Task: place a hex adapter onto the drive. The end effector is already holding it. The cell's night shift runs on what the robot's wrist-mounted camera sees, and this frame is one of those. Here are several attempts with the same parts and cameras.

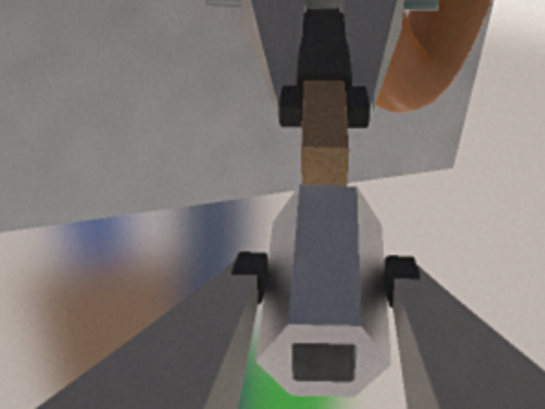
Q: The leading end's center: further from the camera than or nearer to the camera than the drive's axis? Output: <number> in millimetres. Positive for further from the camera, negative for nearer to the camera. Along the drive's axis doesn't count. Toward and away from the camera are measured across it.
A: 5.0

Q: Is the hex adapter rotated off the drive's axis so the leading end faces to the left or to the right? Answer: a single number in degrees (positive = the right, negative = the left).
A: 1.4

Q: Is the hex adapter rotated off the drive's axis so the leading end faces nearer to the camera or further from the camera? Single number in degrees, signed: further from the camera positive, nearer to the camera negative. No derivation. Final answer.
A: -2.2

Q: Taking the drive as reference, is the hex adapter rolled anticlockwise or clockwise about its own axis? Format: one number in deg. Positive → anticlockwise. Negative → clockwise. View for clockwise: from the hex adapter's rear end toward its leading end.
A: 0.0

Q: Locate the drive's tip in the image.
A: [324, 167]

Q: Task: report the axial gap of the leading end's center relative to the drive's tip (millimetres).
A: 17.5

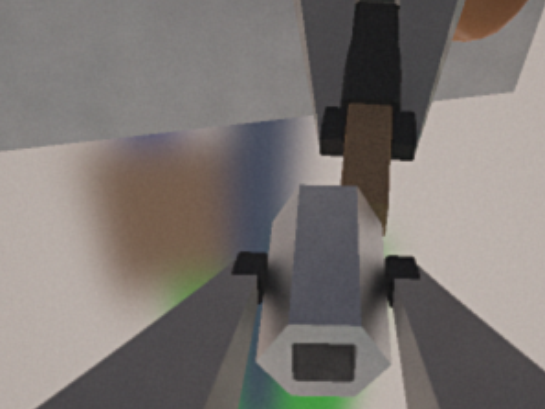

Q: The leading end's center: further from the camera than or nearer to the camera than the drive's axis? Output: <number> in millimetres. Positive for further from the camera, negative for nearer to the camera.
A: -0.5

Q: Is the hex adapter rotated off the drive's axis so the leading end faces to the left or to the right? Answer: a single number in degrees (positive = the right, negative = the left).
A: -3.7

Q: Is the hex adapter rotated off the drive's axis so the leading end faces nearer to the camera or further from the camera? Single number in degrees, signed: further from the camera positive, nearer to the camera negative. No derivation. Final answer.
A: 7.9

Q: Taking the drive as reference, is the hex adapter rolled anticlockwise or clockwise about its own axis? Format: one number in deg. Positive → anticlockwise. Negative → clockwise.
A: -0.3

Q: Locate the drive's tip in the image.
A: [362, 219]

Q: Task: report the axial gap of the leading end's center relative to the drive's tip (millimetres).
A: 2.6

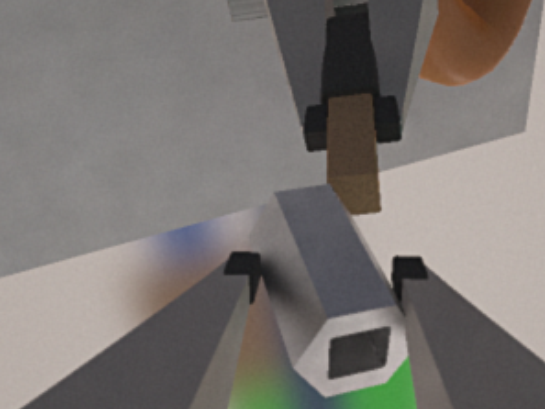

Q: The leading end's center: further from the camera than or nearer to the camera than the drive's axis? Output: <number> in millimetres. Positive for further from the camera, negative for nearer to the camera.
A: 6.9

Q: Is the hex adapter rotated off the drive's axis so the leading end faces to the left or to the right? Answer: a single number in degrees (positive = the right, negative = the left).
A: -18.0

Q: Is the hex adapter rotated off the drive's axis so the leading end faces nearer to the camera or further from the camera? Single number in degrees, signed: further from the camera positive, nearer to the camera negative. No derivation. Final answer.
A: 3.4

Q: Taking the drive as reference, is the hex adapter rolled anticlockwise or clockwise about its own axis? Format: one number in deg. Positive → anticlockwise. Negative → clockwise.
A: -10.7

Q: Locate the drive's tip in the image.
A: [354, 196]

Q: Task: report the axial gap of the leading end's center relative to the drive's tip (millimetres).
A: 4.3

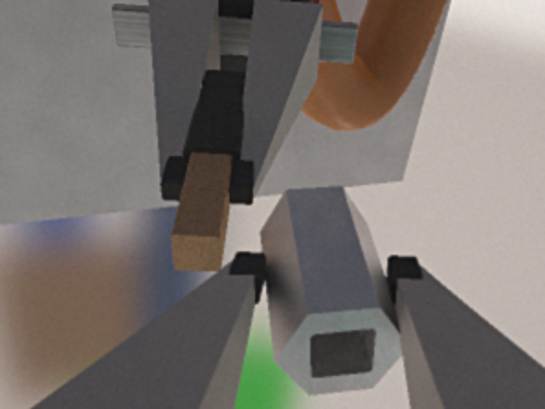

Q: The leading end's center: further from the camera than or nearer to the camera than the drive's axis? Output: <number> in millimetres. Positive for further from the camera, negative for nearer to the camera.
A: -14.8

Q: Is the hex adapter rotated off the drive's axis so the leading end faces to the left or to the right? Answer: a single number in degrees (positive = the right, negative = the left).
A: -6.4

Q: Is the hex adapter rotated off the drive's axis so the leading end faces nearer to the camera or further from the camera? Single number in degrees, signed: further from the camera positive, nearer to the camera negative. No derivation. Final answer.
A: 4.7

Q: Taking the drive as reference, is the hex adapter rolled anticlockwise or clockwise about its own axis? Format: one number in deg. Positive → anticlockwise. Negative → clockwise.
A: 3.9

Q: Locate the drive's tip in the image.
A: [196, 253]

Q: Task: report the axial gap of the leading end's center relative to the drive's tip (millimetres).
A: 1.8

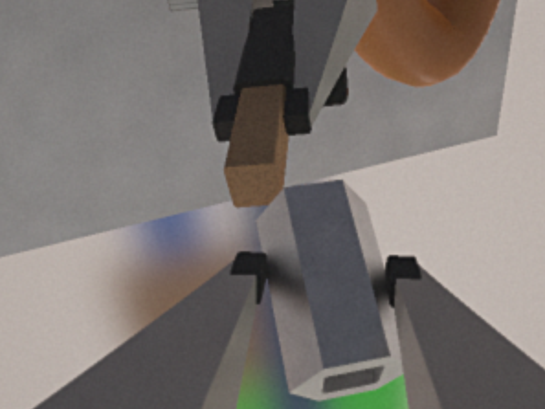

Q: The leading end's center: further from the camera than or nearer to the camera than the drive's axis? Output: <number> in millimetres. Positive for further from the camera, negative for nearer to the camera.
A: 1.2

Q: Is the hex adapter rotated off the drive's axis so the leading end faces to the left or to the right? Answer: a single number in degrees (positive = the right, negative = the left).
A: -15.5

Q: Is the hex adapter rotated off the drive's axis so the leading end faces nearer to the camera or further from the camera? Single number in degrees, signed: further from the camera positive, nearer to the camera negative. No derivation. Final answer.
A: -17.0

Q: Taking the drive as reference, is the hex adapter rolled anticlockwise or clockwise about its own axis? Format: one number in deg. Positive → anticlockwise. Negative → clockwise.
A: -7.9

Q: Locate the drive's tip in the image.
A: [253, 186]

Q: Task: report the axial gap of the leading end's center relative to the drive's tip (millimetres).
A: 5.4

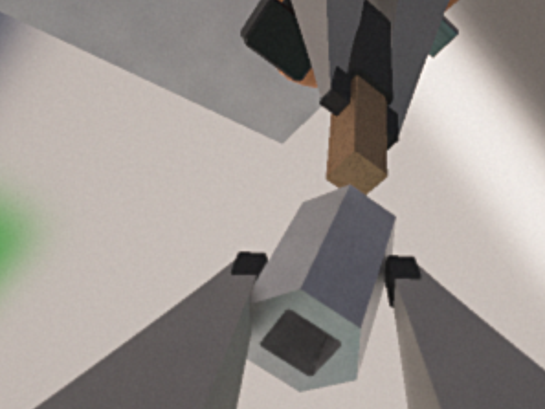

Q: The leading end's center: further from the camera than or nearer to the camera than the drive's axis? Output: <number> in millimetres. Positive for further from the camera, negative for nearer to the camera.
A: 2.3

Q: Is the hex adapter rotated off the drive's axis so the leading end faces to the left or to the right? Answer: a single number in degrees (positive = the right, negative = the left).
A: 11.3

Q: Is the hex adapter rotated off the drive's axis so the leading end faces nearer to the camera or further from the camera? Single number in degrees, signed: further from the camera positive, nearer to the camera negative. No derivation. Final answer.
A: 12.1

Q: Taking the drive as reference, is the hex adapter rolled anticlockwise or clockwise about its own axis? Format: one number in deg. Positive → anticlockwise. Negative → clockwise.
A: 9.6

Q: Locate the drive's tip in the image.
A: [356, 177]

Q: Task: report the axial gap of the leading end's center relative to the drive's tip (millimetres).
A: 19.6

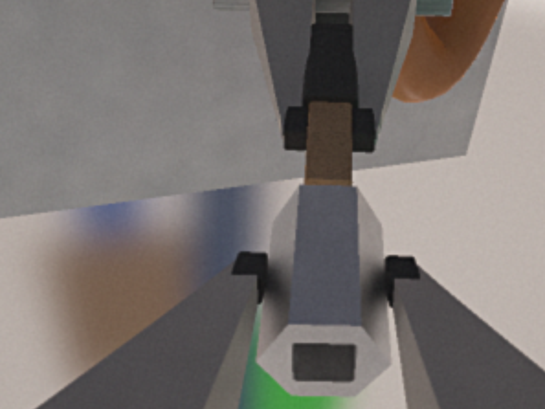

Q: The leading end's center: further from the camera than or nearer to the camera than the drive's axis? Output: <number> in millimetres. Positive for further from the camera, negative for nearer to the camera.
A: 0.0

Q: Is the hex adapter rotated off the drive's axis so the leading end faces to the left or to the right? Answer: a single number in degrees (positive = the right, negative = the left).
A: 0.0

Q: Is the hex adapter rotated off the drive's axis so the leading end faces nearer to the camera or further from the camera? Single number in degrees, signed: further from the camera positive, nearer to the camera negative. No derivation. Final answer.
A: 0.0

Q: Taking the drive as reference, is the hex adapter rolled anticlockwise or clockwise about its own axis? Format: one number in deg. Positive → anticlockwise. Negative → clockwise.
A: 0.0

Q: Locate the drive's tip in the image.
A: [327, 198]

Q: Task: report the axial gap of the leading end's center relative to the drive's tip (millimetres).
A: 9.7

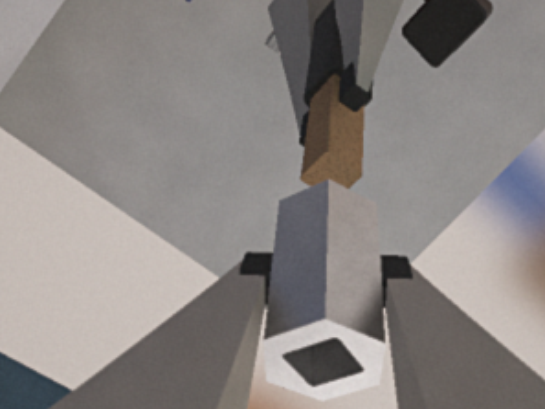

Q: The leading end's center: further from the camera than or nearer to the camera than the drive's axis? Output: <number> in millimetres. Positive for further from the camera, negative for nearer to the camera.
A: 0.1

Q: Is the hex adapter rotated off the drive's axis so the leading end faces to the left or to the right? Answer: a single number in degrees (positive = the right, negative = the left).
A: -2.3

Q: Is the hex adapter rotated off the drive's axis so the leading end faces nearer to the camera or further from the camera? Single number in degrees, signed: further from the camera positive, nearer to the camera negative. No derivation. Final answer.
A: 3.1

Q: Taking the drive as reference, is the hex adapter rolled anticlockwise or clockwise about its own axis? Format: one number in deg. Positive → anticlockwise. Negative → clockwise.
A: -23.9

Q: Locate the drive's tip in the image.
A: [331, 177]

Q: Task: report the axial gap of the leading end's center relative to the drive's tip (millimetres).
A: 17.9
